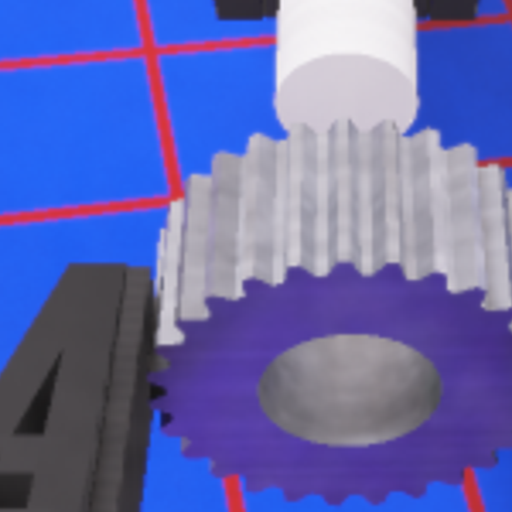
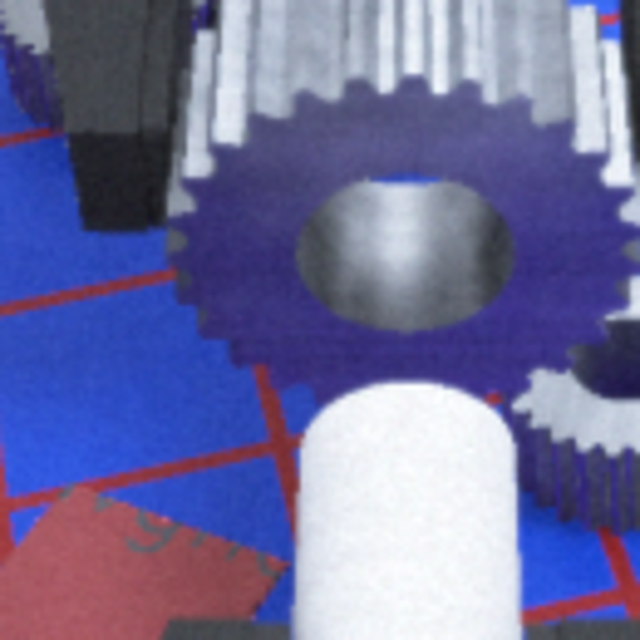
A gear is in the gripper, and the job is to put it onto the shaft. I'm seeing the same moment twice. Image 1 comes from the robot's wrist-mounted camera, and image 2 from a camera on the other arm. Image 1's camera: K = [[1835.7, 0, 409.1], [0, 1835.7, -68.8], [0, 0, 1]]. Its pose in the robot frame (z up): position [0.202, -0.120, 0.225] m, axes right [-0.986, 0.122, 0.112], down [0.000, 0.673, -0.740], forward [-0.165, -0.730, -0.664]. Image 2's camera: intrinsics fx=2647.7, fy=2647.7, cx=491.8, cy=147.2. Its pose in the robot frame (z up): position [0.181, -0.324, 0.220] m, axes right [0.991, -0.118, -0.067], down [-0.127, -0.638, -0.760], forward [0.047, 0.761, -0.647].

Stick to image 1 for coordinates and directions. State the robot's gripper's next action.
It's lined up and straight, so push it straight on.
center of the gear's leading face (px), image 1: [348, 248]
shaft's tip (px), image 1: [346, 104]
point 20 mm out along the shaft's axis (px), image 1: [346, 294]
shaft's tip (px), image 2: [407, 456]
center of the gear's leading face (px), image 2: [405, 255]
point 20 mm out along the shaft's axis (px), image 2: [409, 207]
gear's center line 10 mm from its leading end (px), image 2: [405, 143]
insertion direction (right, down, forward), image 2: [0.02, 0.67, -0.74]
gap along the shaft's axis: 0.0157 m
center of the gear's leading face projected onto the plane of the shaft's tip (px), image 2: [404, 454]
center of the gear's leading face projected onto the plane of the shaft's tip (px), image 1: [348, 102]
